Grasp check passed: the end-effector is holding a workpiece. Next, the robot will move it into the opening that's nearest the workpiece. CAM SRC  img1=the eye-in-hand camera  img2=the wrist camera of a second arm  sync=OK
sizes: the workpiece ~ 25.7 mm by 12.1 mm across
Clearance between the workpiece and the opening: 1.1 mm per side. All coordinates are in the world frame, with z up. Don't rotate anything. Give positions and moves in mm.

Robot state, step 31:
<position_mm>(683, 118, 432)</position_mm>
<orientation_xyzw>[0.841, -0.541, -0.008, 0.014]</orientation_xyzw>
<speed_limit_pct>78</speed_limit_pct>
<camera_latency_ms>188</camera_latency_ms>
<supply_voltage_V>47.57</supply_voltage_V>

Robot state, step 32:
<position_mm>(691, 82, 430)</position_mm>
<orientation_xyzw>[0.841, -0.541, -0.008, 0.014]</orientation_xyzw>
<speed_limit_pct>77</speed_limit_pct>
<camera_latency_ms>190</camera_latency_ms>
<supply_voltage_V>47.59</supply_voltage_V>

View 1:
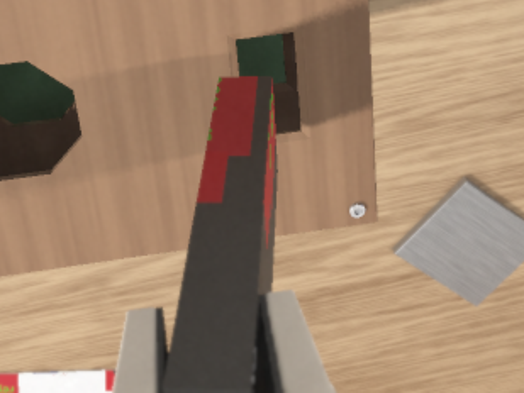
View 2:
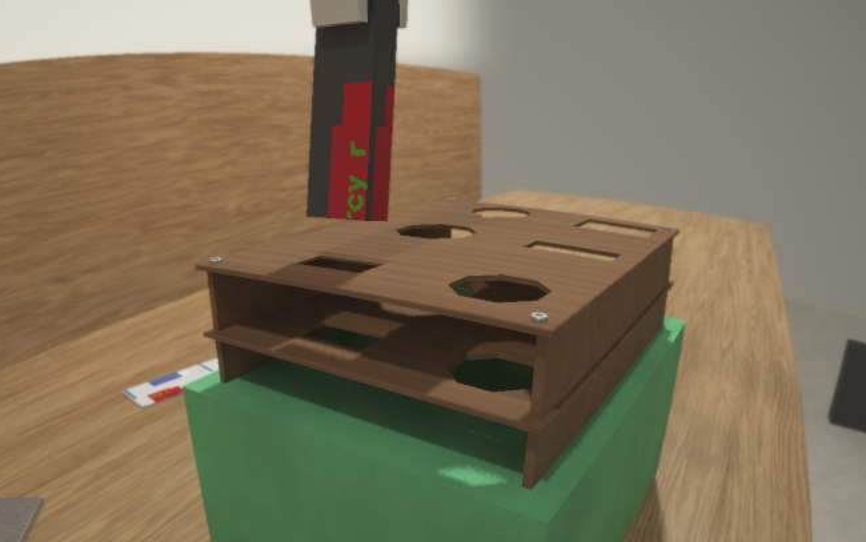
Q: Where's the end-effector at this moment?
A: (691, 82, 430)
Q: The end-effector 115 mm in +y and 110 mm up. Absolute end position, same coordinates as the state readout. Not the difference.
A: (691, 197, 540)
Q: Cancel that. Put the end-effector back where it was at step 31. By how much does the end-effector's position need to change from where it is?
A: (-8, 36, 2)
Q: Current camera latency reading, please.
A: 190 ms
